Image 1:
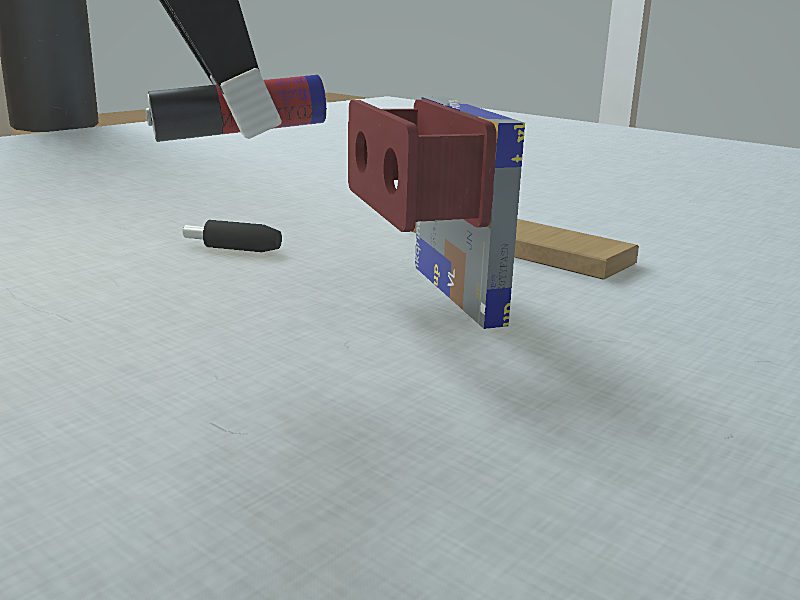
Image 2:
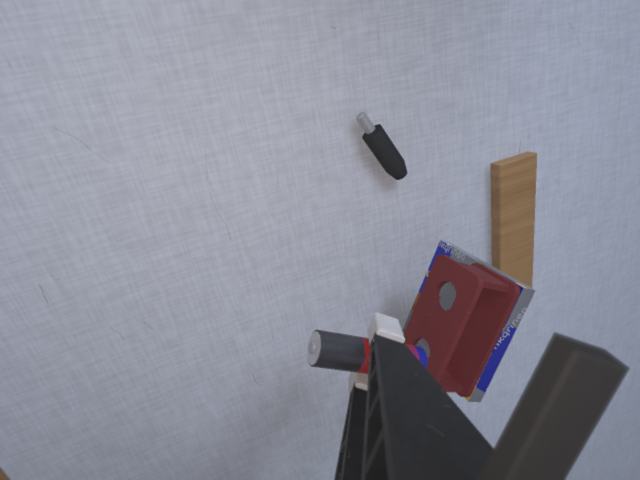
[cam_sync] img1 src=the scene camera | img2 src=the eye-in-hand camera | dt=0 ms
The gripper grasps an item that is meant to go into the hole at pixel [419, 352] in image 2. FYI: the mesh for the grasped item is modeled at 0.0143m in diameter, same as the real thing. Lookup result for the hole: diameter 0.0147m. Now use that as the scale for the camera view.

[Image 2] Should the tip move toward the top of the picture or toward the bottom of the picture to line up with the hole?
up

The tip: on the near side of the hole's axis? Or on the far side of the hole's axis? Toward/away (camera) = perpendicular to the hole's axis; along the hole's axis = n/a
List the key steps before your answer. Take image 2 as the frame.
Image 2: tip at [417, 363], hole at [419, 352]
Image 1: tip at [321, 98], hole at [390, 171]
Let g be the gap along the axis, d the offset away from image 2's camera, and s the offset downward in image 2
s ≈ 5.0 mm
In image 2 it looks 0.7 mm out along the axis: 0.75 g + 0.66 d - 0.01 s = 0.7
In image 1 it looks -22.5 mm across the axis (down is positive): 0.94 d - 0.35 s = -22.5
Solving: g = 20.4 mm, d = -22.1 mm
Final answer: near side

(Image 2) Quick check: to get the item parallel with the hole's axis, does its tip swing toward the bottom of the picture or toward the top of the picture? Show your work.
Tip at [417, 363]
50 mm back along its center line: [313, 347]
If it were straight, that would be at [316, 354]
The difference has a component of 6.4 px toward the top of the picture
At about 2.68 px/mm, that's 6.4 / 2.68 = 2.4 mm
Its tail end leans asin(2.4 / 50) = 3° that way, so its tip points toward the bottom of the picture
Final answer: up

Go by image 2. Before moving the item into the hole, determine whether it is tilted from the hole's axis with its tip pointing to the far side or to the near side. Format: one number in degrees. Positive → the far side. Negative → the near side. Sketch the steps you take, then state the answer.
If it were straight, the item would be seen about 49° from end-on
It's seen about 54° from end-on
Its tail end leans 54 - 49 = 5° to the far side, so its tip points to the near side
Final answer: -5
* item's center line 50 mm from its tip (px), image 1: [151, 116]
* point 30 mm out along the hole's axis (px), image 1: [295, 175]
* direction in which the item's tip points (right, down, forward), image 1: [0.95, -0.17, 0.27]
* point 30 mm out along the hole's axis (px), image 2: [371, 347]
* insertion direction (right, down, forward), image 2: [0.88, 0.21, 0.42]
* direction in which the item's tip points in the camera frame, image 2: [0.91, 0.24, 0.34]
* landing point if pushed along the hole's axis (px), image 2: [452, 365]
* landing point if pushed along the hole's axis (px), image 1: [384, 98]
